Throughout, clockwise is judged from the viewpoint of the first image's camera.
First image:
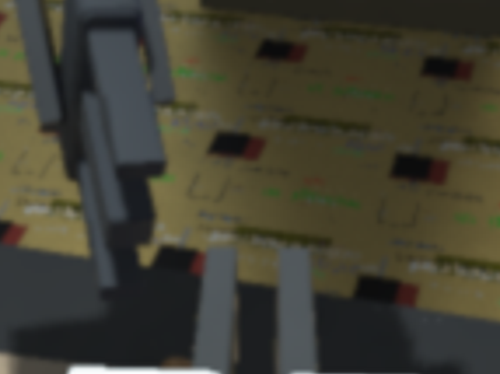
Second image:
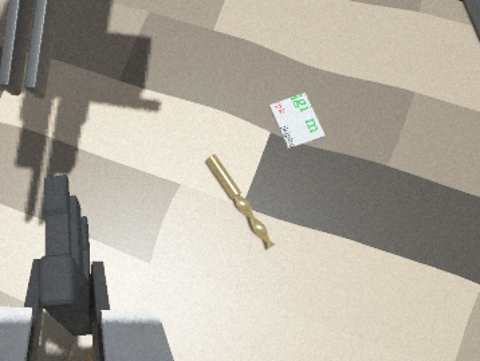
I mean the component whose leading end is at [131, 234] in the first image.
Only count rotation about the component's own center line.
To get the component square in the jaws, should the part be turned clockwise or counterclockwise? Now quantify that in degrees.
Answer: counterclockwise, 14.6 degrees
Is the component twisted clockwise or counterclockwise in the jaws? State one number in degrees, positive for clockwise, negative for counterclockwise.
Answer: 14.6
